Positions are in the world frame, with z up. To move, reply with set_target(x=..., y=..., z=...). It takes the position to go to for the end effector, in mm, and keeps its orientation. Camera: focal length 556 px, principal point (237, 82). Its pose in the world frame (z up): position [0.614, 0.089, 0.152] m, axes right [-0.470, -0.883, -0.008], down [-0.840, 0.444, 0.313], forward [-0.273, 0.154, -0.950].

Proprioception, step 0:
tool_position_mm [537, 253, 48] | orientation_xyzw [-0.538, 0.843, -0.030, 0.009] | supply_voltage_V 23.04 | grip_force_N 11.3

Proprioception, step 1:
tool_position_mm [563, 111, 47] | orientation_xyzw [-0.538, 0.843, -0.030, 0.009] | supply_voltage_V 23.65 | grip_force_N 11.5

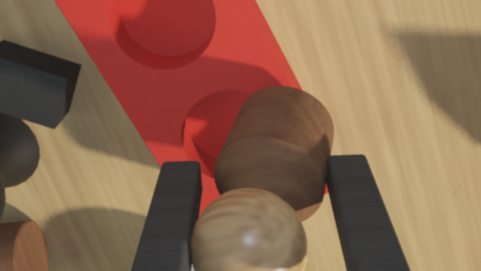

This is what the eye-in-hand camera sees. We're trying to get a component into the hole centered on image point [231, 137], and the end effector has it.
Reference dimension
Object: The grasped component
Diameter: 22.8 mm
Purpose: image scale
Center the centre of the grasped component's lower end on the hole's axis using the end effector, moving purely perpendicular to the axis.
set_target(x=565, y=124, z=47)
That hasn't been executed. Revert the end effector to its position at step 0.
set_target(x=537, y=253, z=48)
